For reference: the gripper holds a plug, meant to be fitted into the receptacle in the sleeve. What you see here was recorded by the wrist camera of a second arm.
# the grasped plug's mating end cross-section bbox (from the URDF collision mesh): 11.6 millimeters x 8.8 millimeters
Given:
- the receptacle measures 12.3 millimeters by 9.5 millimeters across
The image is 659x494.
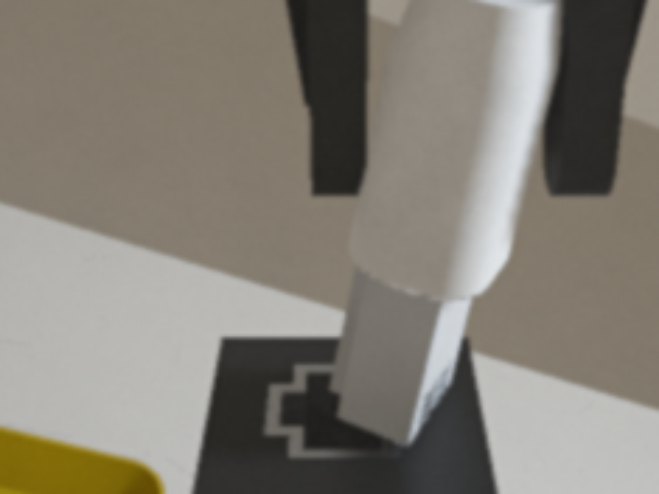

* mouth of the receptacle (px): (344, 409)
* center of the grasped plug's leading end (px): (395, 401)
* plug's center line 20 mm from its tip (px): (441, 203)
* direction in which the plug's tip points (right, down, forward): [-0.18, 0.91, 0.38]
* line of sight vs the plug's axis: 56°

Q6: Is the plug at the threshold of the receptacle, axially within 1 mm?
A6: yes
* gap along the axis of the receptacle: 0.9 mm
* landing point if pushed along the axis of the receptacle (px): (395, 410)

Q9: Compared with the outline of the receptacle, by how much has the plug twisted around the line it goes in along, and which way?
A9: Clockwise, 23°.

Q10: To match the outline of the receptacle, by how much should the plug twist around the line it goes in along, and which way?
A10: Anticlockwise, 23°.

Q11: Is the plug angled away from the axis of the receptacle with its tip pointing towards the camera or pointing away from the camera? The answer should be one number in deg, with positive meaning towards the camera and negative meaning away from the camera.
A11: -1

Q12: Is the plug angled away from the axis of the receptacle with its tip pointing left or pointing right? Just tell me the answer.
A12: left

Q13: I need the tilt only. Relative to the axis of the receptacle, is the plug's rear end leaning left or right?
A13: right

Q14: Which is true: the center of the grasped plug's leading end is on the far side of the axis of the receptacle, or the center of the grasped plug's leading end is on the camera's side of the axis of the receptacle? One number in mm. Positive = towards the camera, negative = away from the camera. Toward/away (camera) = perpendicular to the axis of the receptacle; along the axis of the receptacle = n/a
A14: 0.0

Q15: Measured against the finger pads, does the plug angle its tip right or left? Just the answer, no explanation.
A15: left
